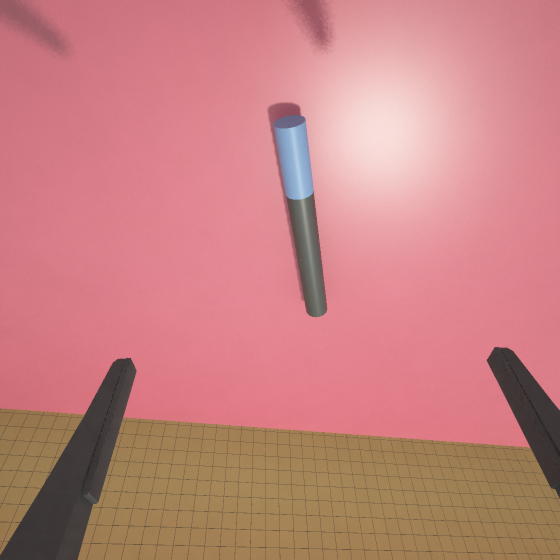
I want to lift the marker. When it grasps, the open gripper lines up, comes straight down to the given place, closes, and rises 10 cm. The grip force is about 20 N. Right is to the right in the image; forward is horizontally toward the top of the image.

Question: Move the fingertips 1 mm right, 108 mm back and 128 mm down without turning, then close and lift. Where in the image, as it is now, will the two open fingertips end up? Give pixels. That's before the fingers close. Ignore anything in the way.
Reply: (218, 301) and (362, 297)

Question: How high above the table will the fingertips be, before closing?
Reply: 6 mm

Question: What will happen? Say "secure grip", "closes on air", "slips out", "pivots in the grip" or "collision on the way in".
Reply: secure grip
